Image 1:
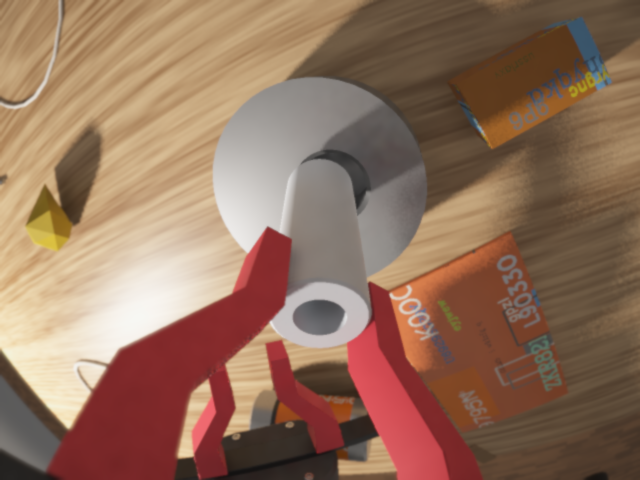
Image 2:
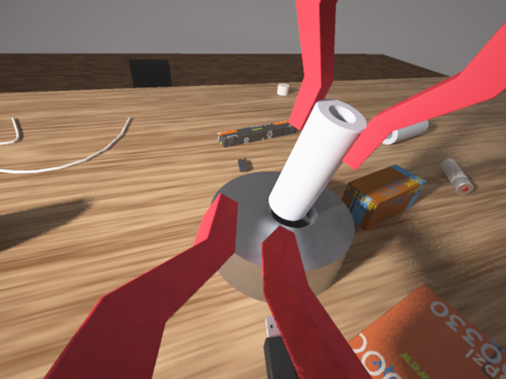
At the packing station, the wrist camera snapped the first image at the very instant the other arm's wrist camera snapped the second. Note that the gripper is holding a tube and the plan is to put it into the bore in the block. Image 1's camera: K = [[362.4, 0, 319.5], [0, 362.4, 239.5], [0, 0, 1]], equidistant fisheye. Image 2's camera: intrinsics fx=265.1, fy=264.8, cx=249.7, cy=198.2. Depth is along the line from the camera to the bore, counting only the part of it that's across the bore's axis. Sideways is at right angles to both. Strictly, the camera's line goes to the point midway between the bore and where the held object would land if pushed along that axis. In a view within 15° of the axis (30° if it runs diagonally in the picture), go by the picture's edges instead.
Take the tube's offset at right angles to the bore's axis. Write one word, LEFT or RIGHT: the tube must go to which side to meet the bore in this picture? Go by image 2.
RIGHT

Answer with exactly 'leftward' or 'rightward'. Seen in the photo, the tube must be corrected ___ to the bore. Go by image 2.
rightward

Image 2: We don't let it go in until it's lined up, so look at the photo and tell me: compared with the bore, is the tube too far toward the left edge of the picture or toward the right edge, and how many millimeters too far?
Toward the left edge, 4.3 mm

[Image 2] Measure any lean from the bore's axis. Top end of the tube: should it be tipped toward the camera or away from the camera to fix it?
away

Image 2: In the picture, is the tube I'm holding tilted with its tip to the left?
Yes

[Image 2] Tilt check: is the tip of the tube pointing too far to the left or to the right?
left

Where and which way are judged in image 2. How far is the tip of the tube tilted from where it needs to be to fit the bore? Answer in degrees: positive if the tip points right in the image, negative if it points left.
-13.2°
